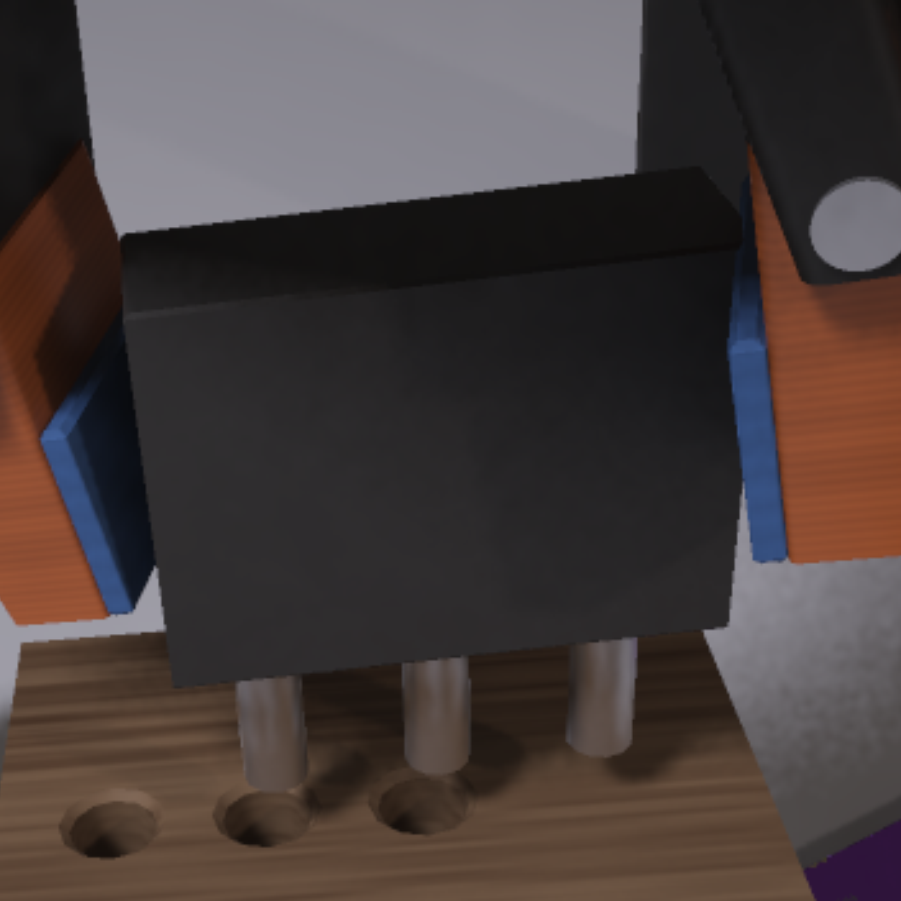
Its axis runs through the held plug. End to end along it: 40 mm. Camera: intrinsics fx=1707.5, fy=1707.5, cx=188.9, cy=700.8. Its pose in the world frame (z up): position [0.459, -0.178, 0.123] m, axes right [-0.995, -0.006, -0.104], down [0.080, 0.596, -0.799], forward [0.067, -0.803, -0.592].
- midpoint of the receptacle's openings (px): [266, 811]
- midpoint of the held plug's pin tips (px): [437, 754]
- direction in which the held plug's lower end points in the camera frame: [0.10, 0.80, 0.59]
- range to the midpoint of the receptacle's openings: 13.2 cm
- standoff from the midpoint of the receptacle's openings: 0.53 cm
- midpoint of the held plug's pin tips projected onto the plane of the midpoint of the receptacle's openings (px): [438, 808]
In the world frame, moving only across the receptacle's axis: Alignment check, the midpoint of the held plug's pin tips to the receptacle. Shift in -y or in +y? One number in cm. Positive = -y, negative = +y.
+0.13
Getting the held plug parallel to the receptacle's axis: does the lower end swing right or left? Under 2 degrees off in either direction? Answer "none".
none
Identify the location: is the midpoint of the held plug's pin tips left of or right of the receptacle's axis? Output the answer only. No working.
right
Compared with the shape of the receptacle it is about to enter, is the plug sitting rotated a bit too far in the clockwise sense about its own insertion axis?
No
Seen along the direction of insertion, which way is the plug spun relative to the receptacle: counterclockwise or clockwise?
It's spun counterclockwise.
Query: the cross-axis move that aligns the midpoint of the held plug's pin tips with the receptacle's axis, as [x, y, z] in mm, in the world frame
[13.1, -1.3, 0.0]
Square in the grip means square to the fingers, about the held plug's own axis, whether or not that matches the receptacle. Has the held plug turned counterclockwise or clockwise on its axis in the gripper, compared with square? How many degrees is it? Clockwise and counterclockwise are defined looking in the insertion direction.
counterclockwise, 19.2 degrees
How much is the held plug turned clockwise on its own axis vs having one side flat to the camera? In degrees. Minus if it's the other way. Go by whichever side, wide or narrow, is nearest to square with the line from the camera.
-8.4
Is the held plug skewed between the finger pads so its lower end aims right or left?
left
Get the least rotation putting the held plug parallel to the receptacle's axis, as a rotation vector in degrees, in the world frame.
[0, 0, 0]
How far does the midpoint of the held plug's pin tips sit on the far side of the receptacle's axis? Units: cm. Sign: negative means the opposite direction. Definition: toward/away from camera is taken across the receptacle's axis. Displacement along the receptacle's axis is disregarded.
-0.09
